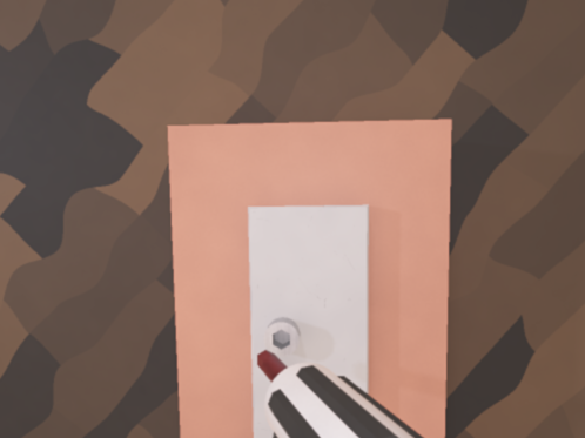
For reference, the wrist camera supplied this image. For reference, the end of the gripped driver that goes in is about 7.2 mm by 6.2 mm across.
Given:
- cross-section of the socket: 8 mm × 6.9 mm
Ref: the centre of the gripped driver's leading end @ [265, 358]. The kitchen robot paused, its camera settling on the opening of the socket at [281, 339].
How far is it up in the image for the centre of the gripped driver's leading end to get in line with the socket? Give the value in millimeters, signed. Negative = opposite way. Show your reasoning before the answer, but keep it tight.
Tip at [265, 358], socket at [281, 339]
Gap along the axis ≈ 13.8 mm
Pushed straight in, it lands at [268, 349]
Its miss has a component of 9.7 px down in the image
Scale that way ≈ 2.54 px/mm
Offset = 9.7 / 2.54 = 3.8 mm
Final answer: +3.8
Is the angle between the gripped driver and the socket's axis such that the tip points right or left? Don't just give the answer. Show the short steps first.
Tip at [265, 358]
50 mm back along its center line: [309, 408]
If it were straight, that would be at [245, 410]
The difference has a component of 62.6 px right
At about 3.73 px/mm, that's 62.6 / 3.73 = 16.8 mm
Its rear end leans asin(16.8 / 50) = 20° that way, so its tip points left
Final answer: left
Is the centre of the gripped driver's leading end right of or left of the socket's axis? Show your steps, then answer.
Tip at [265, 358], socket at [281, 339]
Gap along the axis ≈ 13.8 mm
Pushed straight in, it lands at [268, 349]
Its miss has a component of 12.4 px left
Scale that way ≈ 2.59 px/mm
Offset = 12.4 / 2.59 = 4.8 mm
Final answer: left
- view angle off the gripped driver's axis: 21°
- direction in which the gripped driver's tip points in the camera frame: [-0.29, -0.12, 0.95]
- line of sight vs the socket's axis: 14°
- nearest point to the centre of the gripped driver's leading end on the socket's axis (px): [278, 348]
